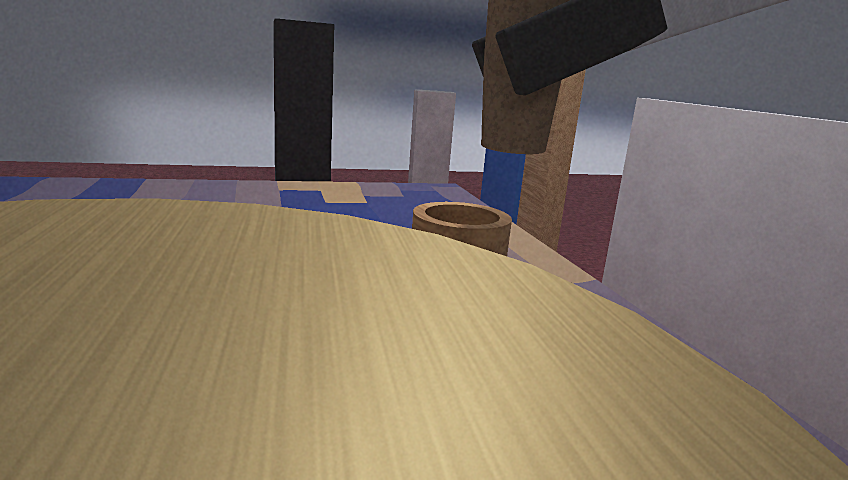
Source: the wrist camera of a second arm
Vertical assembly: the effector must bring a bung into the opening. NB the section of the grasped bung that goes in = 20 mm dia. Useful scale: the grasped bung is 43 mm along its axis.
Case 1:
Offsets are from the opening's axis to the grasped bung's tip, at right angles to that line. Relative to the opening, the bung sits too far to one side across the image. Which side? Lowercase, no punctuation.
right

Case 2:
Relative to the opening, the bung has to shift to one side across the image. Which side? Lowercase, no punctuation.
left

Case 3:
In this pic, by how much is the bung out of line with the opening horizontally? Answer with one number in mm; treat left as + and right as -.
-11.4 mm

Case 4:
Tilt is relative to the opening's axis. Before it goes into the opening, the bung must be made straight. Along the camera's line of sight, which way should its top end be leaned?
Away from the camera

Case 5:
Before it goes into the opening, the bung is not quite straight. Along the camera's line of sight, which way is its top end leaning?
Toward the camera

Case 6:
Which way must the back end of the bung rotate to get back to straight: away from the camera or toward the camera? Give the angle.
Away from the camera, 3°

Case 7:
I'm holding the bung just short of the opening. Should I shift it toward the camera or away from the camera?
I should shift it toward the camera.

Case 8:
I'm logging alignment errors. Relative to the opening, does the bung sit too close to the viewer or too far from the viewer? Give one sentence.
It sits too far from the viewer.
